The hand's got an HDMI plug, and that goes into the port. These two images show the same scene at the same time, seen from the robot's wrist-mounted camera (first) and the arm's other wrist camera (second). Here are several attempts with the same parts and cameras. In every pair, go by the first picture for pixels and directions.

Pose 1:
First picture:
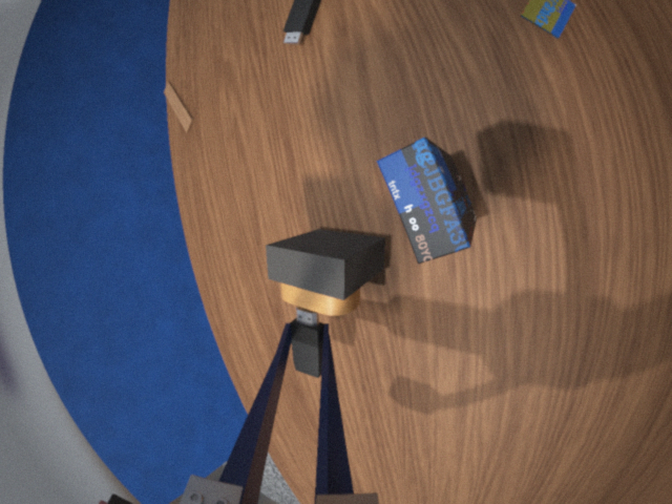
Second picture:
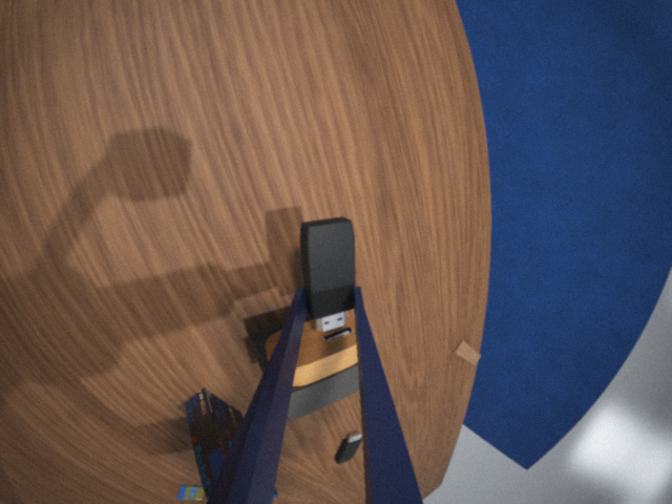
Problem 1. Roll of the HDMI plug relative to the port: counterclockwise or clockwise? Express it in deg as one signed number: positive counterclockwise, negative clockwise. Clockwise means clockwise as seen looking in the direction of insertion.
-6.3
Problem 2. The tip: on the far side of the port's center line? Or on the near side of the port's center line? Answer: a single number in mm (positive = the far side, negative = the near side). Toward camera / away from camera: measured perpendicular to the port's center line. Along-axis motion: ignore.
-4
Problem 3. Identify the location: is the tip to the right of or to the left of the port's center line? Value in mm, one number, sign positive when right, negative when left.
+2
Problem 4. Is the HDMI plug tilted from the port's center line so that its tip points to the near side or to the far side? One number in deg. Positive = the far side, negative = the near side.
0.0
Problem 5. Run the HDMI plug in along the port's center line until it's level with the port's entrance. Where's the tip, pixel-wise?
(305, 298)
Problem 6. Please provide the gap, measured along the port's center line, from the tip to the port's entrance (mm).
7

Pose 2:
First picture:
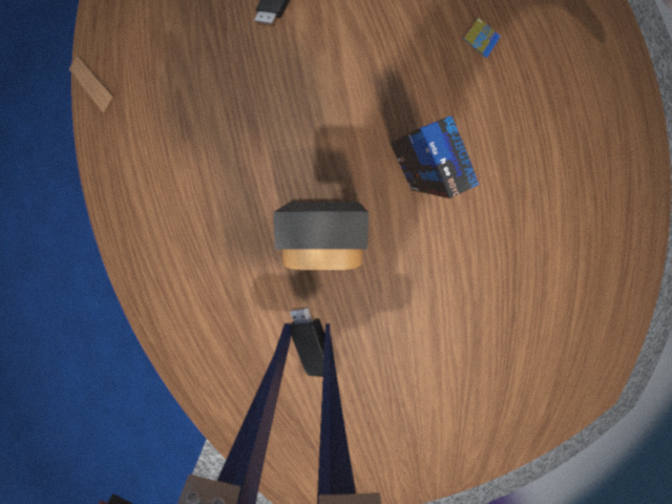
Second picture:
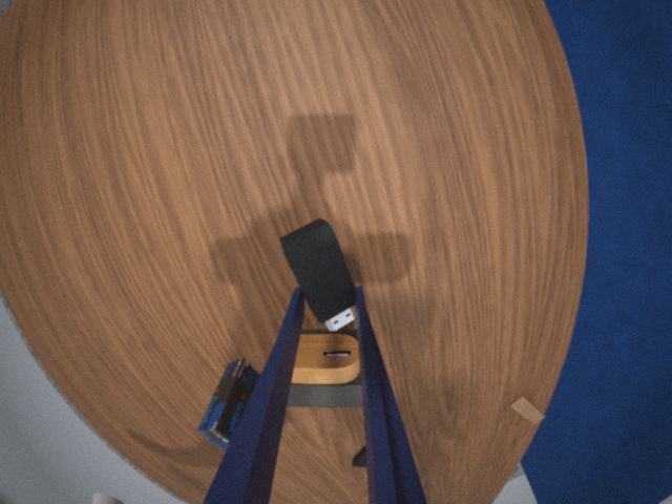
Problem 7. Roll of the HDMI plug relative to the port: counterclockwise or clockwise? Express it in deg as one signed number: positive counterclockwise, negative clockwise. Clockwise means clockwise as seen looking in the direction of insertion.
+25.1
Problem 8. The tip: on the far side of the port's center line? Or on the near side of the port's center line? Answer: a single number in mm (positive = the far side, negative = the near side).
-7
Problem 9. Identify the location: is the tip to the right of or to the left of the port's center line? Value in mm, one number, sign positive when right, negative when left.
-4
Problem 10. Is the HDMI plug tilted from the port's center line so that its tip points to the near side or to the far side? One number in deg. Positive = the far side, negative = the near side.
+10.0
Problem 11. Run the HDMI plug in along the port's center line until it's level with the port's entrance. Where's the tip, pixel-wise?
(296, 267)
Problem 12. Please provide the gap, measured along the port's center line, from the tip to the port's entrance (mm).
26

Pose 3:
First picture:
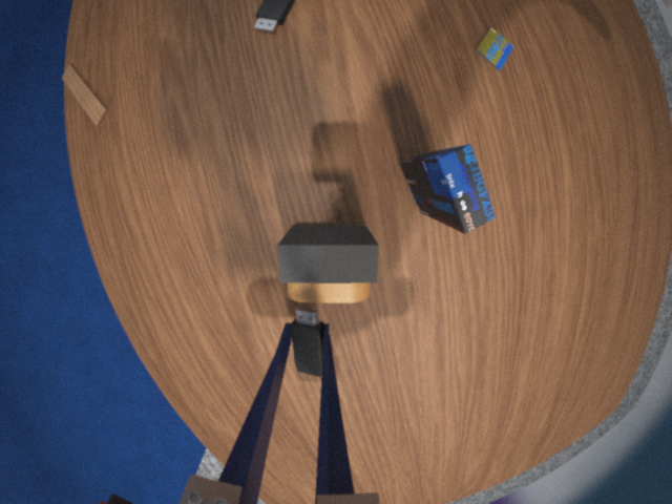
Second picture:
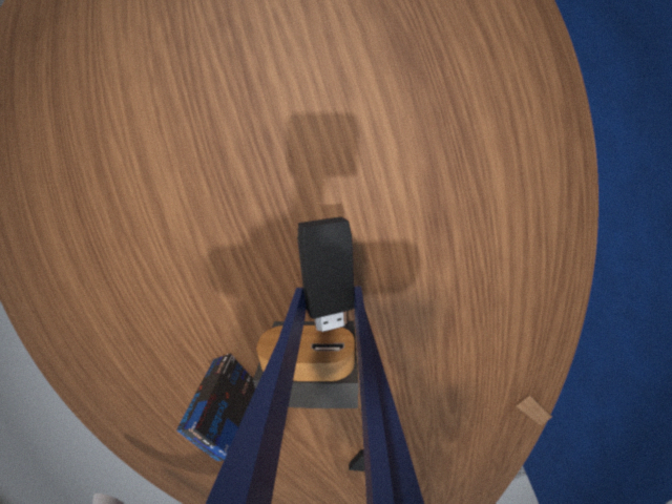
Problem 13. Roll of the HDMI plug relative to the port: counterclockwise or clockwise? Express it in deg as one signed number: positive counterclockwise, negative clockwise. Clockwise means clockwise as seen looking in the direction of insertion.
+20.3
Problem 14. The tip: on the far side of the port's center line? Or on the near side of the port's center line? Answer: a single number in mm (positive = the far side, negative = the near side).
+2
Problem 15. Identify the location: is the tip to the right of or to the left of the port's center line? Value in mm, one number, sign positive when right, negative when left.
-2
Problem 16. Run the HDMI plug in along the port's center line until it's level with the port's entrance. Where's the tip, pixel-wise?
(305, 292)
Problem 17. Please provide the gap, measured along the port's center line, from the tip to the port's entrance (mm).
11
